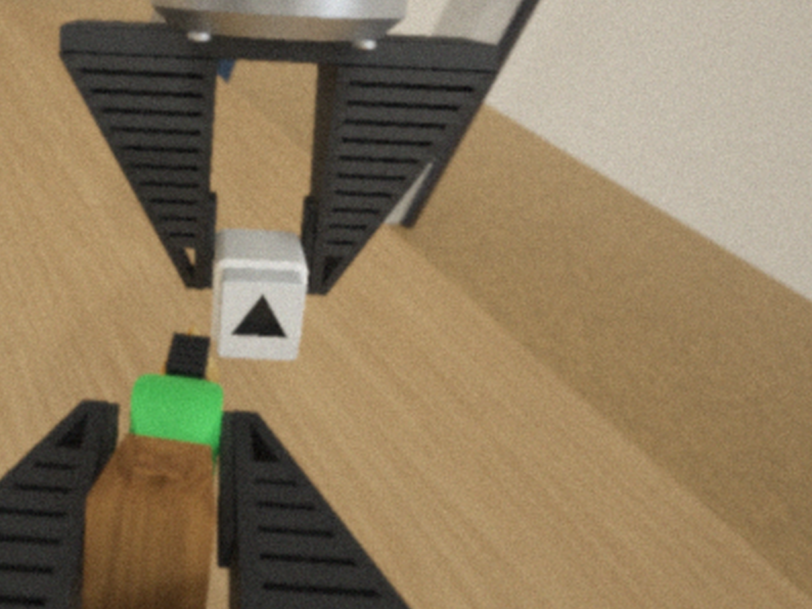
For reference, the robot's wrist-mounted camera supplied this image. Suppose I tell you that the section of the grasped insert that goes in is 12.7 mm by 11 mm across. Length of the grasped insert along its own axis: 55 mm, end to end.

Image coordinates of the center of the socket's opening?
(260, 322)

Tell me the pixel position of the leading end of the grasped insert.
(192, 351)

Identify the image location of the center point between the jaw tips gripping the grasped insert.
(169, 420)

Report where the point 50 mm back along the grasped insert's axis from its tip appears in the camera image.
(152, 538)

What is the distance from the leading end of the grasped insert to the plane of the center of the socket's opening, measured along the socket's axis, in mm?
11.4 mm

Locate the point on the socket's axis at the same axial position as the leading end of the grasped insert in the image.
(263, 353)

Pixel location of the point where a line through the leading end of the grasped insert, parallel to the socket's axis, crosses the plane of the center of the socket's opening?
(193, 320)

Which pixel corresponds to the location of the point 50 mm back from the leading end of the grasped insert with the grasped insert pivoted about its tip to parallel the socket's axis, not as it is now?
(185, 561)

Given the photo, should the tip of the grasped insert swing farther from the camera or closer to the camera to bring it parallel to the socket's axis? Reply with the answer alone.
Closer

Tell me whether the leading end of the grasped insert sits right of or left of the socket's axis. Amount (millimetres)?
Left, 15.2 mm

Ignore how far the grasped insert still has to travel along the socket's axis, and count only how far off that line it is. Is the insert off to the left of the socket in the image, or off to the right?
It's off to the left.

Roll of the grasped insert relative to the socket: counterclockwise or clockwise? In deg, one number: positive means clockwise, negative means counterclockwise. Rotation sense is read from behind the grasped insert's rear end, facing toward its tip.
+1

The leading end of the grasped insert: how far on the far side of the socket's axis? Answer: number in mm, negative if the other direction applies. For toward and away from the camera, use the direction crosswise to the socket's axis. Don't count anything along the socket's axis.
-1.0
